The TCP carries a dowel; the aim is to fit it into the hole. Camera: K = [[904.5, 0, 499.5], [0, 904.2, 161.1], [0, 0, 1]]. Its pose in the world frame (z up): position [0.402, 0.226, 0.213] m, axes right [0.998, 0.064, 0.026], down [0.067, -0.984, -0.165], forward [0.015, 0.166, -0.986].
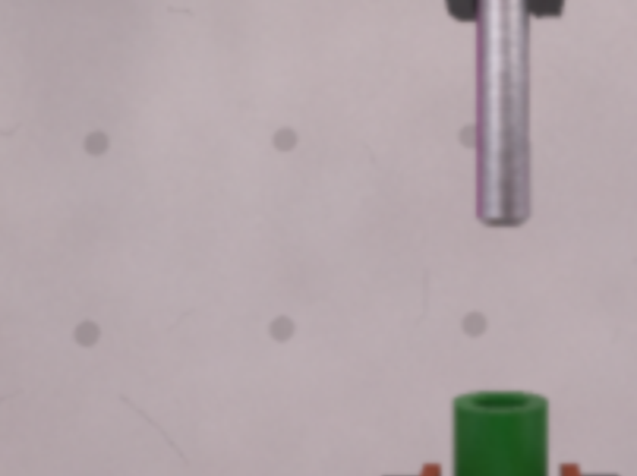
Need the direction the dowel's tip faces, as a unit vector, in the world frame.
[0.07, -0.99, -0.13]
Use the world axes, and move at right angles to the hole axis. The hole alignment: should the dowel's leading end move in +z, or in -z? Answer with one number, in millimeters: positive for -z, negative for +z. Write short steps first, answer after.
Move right ≈ -0.4 mm, along [1.00, 0.07, 0.03]
Move away from the camera ≈ 7.1 mm, along [0.02, 0.13, -0.99]
z: -0.4 × 0.03 + 7.1 × -0.99 = -7.0 mm
Answer: 7.0
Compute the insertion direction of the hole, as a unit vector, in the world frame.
[0.07, -0.99, -0.13]
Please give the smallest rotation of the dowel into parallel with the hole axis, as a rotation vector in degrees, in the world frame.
[0, 0, 0]
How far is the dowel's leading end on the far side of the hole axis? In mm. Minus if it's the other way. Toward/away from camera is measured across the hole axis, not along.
-7.1
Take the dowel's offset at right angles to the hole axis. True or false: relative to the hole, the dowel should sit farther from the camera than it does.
True
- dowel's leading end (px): (503, 225)
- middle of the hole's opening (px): (500, 400)
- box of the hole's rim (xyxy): [473, 394, 527, 407]
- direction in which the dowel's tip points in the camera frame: [0.00, 1.00, -0.03]
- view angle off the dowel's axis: 88 deg
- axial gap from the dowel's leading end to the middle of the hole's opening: 23.8 mm
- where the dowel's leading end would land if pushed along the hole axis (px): (503, 413)
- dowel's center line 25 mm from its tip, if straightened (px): (502, 31)
